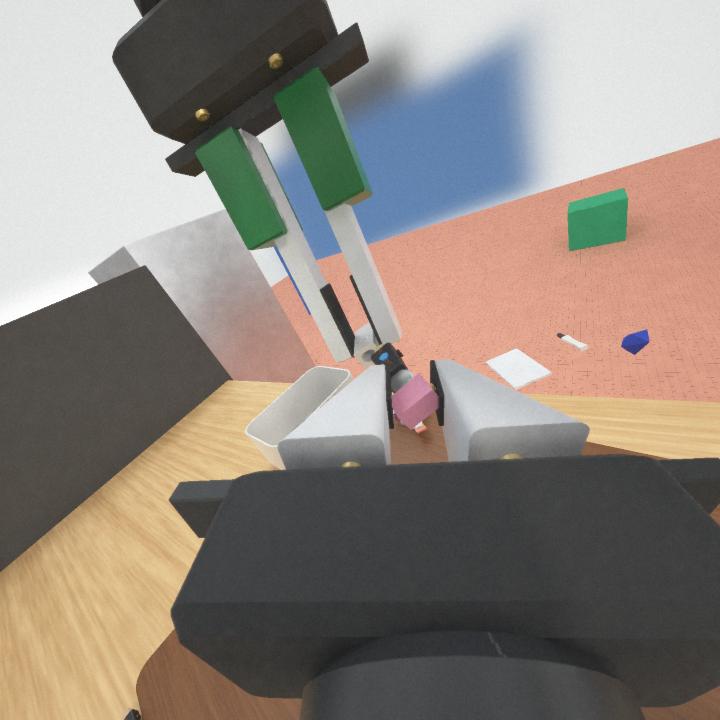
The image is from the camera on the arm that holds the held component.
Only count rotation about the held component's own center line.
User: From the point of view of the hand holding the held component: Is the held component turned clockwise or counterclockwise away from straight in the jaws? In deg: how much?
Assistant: 33° counterclockwise
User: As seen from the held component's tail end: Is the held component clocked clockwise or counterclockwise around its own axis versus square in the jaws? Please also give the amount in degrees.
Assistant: 33° counterclockwise
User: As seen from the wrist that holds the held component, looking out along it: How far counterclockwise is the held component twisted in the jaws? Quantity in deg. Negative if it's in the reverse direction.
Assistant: +33
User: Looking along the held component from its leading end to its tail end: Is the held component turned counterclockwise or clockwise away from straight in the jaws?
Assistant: Clockwise
